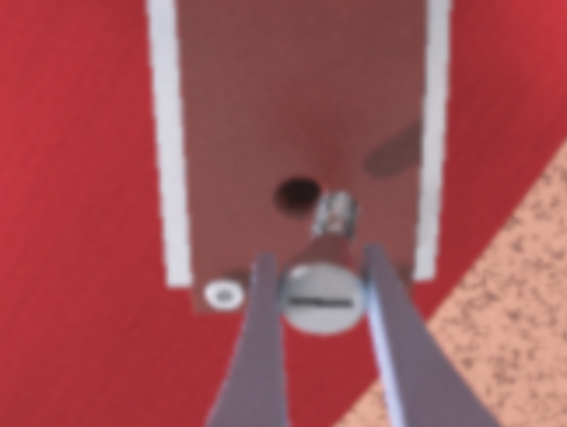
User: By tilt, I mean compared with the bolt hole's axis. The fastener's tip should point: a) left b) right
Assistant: a
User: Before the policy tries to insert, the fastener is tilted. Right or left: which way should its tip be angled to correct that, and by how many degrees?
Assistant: Left, 8 degrees
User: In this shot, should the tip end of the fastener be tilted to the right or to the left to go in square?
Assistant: It should be tilted to the left.
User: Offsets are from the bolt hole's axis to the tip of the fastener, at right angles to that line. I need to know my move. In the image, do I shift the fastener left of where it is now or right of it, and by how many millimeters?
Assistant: Left of it, 5.2 mm
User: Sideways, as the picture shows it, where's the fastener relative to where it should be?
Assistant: Too far right
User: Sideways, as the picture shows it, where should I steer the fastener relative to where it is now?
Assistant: Further left
